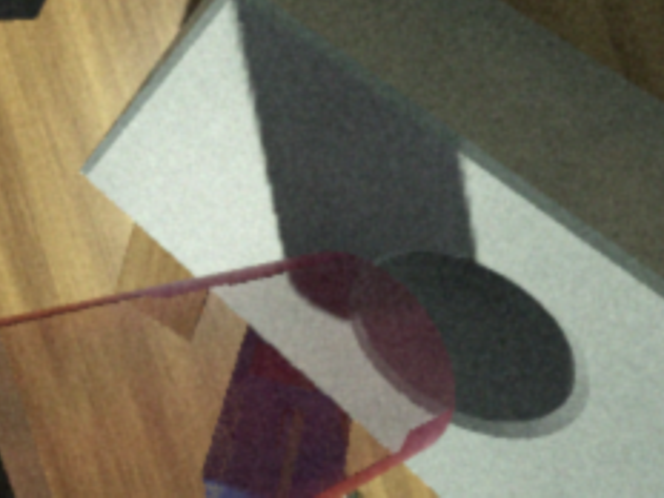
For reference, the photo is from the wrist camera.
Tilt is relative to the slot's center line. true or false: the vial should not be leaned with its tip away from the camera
true
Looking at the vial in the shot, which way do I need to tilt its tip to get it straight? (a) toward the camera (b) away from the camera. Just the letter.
a
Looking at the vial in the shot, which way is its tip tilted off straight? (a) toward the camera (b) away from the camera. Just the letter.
b
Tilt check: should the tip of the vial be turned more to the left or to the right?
left
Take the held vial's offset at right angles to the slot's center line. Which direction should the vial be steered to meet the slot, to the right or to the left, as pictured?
It should be steered to the right.
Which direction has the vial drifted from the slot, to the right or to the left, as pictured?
It has drifted to the left.
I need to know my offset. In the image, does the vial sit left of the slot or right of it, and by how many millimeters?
Left of it, 13.0 mm
